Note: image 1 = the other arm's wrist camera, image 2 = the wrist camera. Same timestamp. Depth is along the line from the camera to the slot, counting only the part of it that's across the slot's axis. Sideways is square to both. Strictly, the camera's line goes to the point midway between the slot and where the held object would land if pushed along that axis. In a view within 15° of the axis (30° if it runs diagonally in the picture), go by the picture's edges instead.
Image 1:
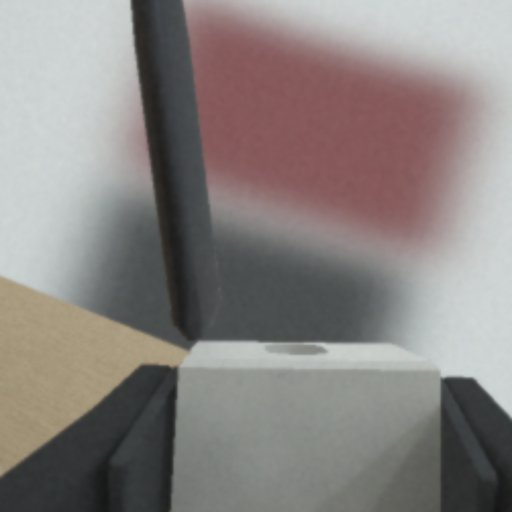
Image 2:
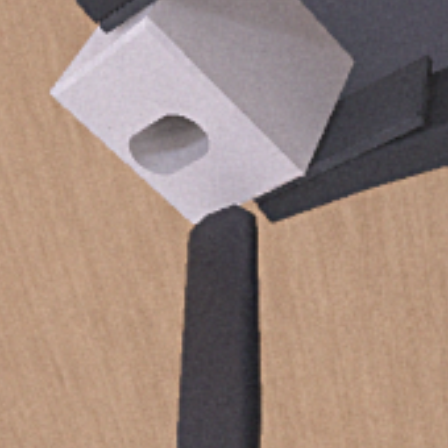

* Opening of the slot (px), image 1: (295, 348)
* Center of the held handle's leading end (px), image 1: (199, 329)
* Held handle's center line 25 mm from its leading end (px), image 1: (183, 199)
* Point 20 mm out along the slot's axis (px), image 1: (298, 240)
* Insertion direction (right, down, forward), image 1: [-0.02, 0.98, -0.17]
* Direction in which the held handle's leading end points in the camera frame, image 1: [0.09, 0.98, 0.18]
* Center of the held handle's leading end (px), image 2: (222, 215)
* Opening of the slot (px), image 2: (168, 145)
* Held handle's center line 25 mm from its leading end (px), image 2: (221, 304)
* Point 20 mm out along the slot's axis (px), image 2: (126, 217)
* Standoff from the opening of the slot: 3.1 mm
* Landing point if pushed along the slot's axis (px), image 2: (228, 205)
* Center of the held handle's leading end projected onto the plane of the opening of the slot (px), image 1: (198, 347)

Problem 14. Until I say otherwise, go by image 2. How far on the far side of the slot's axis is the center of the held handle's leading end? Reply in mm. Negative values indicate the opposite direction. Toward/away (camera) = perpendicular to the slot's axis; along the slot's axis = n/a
7.3

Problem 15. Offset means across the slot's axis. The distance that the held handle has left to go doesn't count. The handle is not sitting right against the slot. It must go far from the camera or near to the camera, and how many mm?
Near to the camera, by 7.3 mm.

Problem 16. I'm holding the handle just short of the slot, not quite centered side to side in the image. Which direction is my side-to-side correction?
Leftward.

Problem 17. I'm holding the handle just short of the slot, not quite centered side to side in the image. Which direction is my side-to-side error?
Rightward.

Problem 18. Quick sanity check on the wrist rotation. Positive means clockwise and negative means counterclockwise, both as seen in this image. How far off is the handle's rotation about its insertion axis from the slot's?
18°

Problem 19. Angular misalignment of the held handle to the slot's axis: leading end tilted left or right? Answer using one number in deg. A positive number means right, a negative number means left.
-15

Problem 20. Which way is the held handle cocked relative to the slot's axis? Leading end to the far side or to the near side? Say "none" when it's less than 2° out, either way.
Far side

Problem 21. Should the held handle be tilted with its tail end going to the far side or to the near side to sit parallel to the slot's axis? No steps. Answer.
Far side
